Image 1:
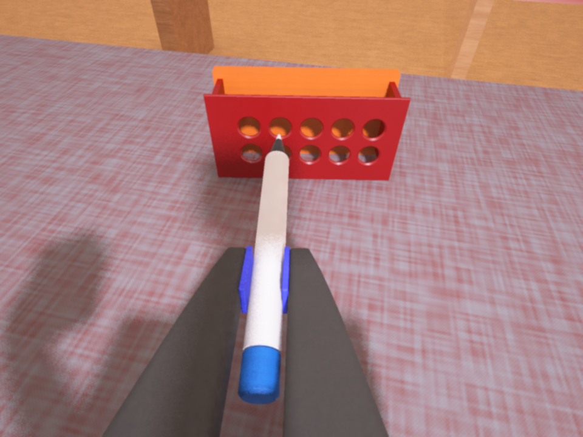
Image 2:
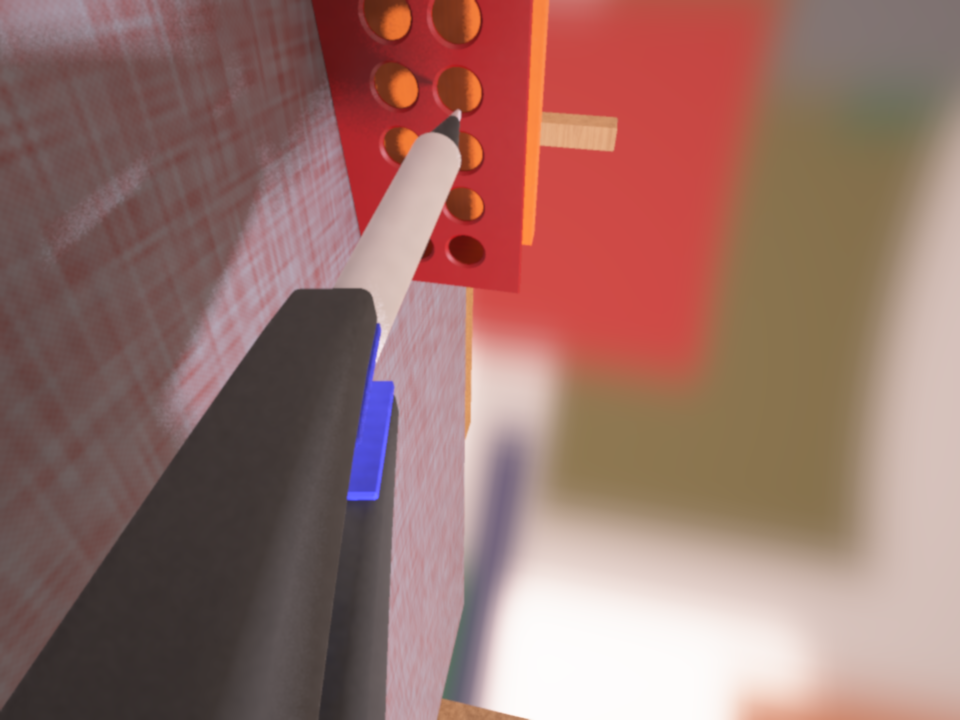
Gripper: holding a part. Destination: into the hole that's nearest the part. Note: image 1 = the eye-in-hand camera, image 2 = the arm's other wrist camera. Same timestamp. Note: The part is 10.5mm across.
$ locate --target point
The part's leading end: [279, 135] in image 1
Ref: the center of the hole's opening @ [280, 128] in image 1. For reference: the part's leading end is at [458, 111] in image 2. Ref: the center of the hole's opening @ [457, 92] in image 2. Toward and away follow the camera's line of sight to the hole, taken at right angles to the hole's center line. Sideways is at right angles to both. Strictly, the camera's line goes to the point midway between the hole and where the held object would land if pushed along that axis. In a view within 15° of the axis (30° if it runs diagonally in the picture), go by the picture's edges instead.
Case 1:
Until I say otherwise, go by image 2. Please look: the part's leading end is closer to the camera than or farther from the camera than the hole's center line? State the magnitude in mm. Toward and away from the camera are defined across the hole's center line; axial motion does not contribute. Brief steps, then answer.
Image 2: leading end at [458, 111], hole at [457, 92]
Image 1: leading end at [279, 135], hole at [280, 128]
Let g be the gap along the axis, d the offset away from image 2's camera, and s the offset to the right in image 2
s ≈ 2.1 mm
In image 2 it looks 3.5 mm out along the axis: 0.45 g + 0.89 d - 0.01 s = 3.5
In image 1 it looks -0.4 mm across the axis (right is positive): 0.91 d + 0.41 s = -0.4
Solving: g = 10.6 mm, d = -1.4 mm
Final answer: 1.4 mm closer

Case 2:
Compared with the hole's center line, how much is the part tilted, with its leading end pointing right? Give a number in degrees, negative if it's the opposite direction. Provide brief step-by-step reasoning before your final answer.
Leading end at [458, 111]
50 mm back along its center line: [394, 241]
If it were straight, that would be at [394, 241]
The difference has a component of 0.0 px left
At about 5.89 px/mm, that's 0.0 / 5.89 = 0.0 mm
Its tail end leans asin(0.0 / 50) = 0° that way
Final answer: 0

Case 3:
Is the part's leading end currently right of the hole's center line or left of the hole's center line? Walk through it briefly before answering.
Leading end at [458, 111], hole at [457, 92]
Gap along the axis ≈ 10.6 mm
Pushed straight in, it lands at [467, 92]
Its miss has a component of 9.0 px right
Scale that way ≈ 4.24 px/mm
Offset = 9.0 / 4.24 = 2.1 mm
Final answer: Right
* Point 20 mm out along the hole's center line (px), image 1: [278, 150]
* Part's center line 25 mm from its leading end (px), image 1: [276, 166]
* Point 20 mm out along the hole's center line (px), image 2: [437, 130]
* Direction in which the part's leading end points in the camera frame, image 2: [0.20, -0.73, 0.65]
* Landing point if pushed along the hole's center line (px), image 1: [280, 123]
